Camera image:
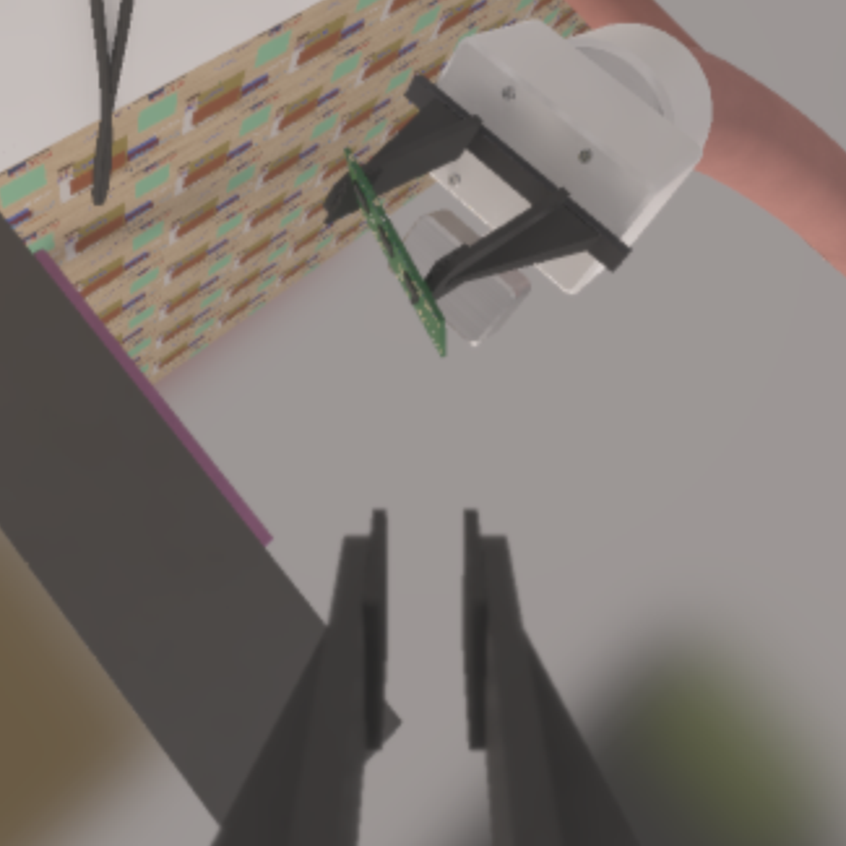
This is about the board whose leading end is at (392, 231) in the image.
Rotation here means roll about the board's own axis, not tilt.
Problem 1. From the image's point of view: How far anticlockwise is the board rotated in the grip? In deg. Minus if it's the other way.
-18
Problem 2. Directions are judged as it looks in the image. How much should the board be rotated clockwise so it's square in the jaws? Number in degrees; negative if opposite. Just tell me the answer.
-18
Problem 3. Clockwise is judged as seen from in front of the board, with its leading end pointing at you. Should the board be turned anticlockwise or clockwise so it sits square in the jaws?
anticlockwise
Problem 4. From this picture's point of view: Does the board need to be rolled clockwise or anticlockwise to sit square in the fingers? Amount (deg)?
anticlockwise, 18 degrees
